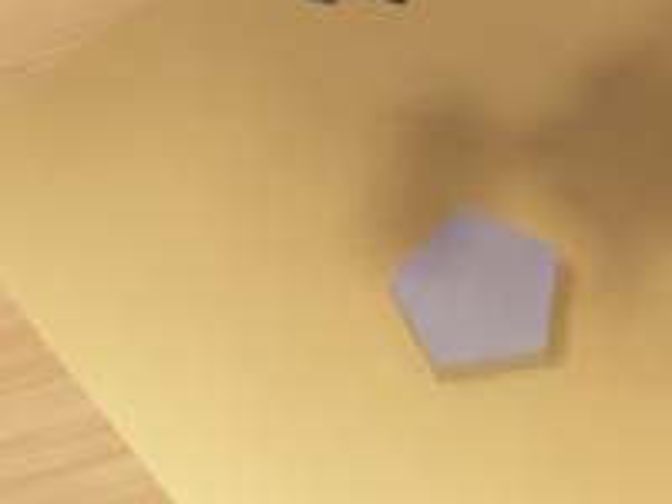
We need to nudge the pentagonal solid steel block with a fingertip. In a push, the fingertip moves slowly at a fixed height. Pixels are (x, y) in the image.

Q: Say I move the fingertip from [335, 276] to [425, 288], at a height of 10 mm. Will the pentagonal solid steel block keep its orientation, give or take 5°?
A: Yes
